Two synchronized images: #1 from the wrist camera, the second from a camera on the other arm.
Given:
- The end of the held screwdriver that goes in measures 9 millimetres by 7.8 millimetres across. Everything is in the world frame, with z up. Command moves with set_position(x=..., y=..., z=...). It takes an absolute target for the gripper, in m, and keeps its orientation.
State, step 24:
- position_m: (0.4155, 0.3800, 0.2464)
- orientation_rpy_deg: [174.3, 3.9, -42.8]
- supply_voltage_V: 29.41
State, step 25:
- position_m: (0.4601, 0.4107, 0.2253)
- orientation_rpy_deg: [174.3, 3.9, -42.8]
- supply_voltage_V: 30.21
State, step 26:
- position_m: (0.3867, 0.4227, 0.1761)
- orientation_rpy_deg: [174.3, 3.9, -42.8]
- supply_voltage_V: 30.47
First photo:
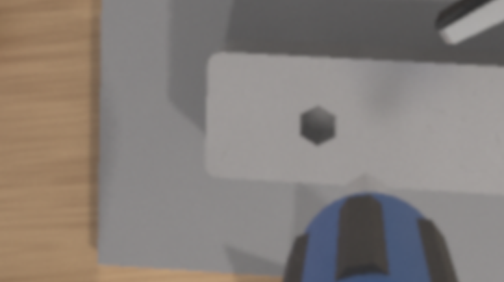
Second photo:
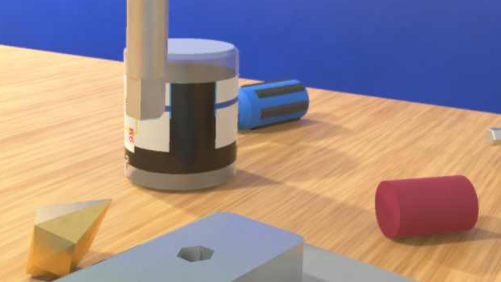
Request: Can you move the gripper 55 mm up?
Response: set_position(x=0.3867, y=0.4227, z=0.2311)
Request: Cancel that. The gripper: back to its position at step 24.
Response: set_position(x=0.4155, y=0.3800, z=0.2464)
